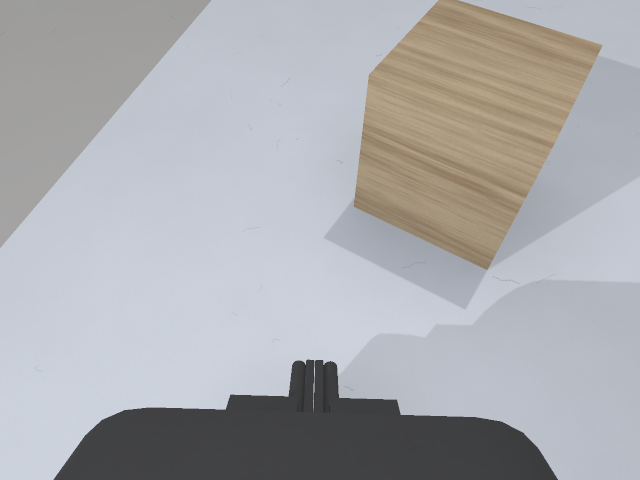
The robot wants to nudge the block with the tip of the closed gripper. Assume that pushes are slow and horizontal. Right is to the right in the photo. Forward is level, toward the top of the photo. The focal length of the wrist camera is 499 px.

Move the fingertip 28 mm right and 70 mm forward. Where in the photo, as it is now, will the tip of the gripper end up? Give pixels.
(397, 191)

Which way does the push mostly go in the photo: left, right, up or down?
up

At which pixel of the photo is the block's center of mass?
(465, 134)

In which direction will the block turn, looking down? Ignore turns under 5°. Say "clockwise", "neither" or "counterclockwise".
clockwise

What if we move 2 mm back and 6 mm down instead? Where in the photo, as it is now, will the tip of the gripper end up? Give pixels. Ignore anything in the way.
(313, 407)

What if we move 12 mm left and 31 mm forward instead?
(272, 286)

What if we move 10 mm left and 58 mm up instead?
(254, 266)
